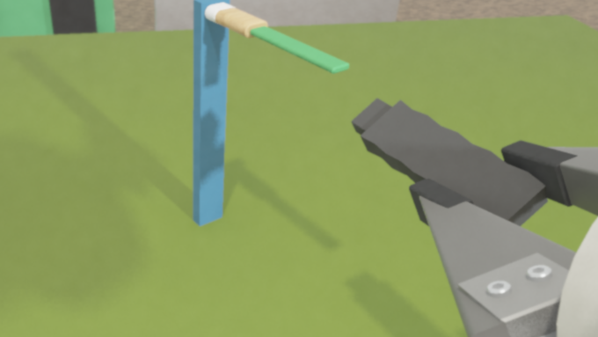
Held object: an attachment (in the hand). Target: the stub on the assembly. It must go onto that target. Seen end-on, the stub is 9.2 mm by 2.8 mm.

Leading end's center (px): x=366, y=114
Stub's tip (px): x=341, y=69
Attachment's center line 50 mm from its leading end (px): x=477, y=184
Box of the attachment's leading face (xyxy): [350, 97, 381, 132]
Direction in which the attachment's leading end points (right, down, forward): [-0.45, -0.50, 0.74]
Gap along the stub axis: 18 mm
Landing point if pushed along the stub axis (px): x=331, y=97
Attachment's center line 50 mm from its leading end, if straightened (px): x=486, y=177
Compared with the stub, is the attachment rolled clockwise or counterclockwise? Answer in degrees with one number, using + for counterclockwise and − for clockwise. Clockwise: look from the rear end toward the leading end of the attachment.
33
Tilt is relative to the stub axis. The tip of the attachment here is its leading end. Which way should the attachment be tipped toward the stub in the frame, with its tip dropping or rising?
dropping
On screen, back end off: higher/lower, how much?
Lower, 4°
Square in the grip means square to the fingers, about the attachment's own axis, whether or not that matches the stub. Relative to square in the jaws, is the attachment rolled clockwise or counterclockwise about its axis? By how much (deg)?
Counterclockwise, 11°
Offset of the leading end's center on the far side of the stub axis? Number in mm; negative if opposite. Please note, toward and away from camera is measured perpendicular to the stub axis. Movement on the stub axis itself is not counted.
3
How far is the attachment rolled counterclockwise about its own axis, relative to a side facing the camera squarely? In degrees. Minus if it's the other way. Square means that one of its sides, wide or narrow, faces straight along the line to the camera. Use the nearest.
-21
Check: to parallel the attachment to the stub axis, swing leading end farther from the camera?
No
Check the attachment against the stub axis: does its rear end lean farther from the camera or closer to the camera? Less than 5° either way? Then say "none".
none
